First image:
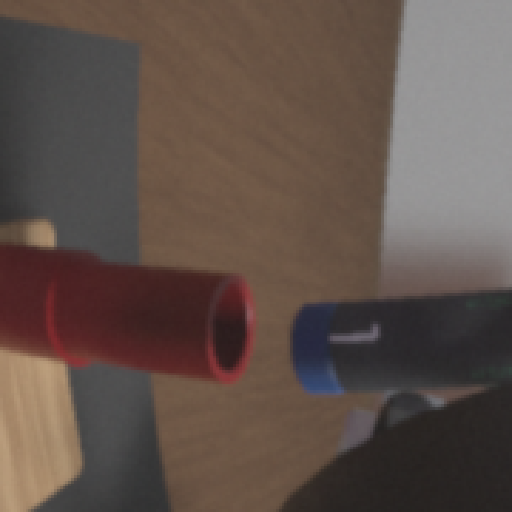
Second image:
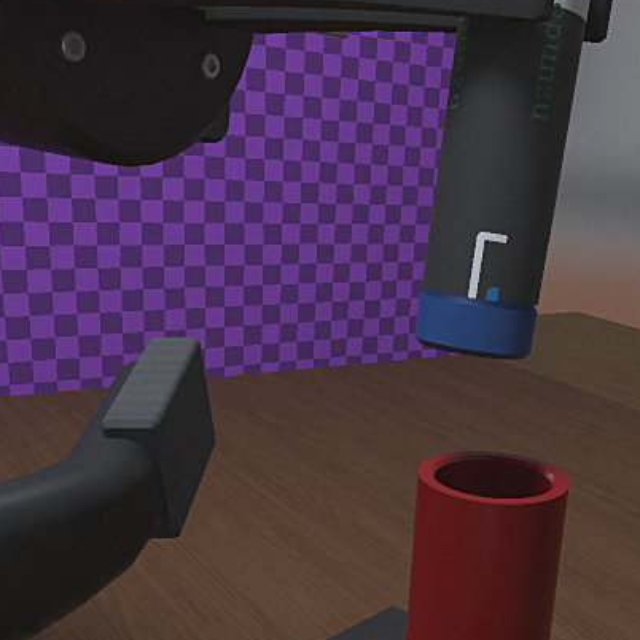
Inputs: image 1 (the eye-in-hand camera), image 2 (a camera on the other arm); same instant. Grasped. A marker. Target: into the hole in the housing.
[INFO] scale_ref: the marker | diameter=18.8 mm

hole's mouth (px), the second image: (493, 475)
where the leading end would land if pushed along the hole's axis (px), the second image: (461, 466)
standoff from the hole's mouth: 20 mm
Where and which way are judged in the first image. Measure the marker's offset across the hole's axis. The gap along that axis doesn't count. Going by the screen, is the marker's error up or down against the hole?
The error is down on the screen.
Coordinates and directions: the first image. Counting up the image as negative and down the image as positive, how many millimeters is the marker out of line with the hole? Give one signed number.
+2 mm
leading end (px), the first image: (306, 348)
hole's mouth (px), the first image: (233, 329)
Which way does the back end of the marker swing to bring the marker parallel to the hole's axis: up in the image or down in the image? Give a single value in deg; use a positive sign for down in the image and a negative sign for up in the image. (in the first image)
+7
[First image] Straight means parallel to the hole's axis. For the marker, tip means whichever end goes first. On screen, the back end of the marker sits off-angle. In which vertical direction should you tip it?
Down
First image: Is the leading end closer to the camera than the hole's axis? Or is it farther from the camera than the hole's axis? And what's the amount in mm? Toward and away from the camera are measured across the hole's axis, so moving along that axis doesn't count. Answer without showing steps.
6 mm closer
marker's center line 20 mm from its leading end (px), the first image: (399, 344)
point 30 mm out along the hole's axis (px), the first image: (361, 341)
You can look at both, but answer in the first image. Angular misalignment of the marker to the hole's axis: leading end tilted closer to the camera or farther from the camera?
farther
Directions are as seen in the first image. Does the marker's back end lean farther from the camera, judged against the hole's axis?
no
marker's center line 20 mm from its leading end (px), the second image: (491, 223)
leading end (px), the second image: (471, 350)
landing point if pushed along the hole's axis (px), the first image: (221, 338)
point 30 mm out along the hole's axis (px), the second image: (511, 292)
